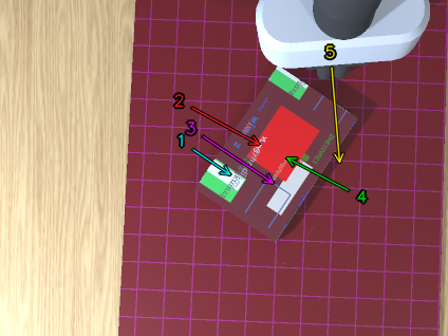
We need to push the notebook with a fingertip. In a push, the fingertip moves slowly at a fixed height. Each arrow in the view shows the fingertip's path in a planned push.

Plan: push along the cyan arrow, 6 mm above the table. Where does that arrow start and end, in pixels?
From (193, 149) to (229, 174)

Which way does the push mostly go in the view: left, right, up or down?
right

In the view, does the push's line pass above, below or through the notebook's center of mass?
Below it

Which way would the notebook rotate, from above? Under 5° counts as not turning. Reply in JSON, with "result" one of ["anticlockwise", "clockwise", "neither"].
{"result": "anticlockwise"}
